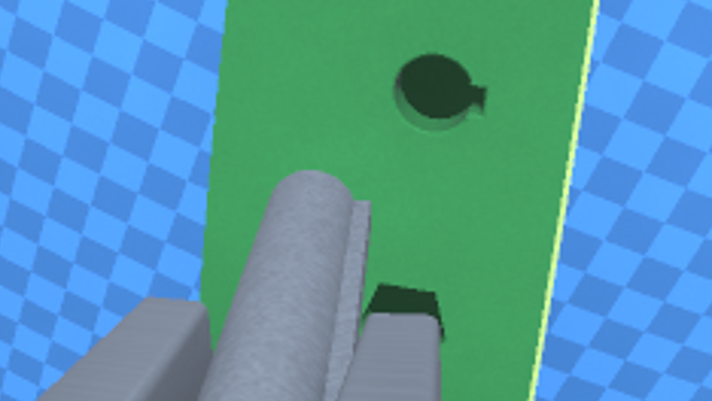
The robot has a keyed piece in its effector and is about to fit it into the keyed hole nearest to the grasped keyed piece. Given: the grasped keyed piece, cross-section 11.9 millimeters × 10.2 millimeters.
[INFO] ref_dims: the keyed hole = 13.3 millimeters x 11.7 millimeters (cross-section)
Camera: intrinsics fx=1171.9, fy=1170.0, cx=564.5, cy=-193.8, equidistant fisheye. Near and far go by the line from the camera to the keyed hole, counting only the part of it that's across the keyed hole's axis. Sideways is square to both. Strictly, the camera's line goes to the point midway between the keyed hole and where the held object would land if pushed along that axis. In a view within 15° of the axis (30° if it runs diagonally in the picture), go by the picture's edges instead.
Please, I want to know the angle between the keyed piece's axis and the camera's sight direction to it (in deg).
22°

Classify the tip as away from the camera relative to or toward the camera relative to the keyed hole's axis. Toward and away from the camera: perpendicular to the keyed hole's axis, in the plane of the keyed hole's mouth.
Away

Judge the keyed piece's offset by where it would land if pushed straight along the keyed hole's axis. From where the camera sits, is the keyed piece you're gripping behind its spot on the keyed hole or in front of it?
Behind

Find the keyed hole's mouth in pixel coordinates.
(433,94)

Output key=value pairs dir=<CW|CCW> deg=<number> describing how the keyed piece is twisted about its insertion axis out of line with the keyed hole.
dir=CCW deg=9

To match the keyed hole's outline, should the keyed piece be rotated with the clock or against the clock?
with

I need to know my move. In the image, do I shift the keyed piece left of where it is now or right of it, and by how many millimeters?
Right of it, 6.4 mm

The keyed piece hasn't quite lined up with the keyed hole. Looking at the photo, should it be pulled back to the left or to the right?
It should be pulled back to the right.

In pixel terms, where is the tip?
(312,211)

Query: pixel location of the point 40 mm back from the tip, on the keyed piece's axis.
(271,377)

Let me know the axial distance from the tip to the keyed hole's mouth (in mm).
39.6 mm

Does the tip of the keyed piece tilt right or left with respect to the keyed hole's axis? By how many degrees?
Left, 6°

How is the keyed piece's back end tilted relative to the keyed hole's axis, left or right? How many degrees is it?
Right, 6°

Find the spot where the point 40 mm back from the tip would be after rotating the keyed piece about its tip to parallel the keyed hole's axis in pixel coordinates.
(215,366)
